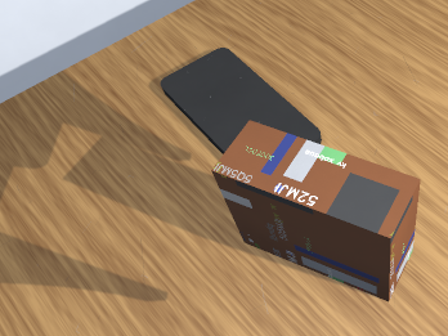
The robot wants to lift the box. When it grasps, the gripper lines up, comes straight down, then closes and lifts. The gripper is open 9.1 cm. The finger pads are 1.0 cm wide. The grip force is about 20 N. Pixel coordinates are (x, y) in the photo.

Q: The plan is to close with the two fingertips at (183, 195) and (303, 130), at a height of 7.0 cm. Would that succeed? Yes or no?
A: No
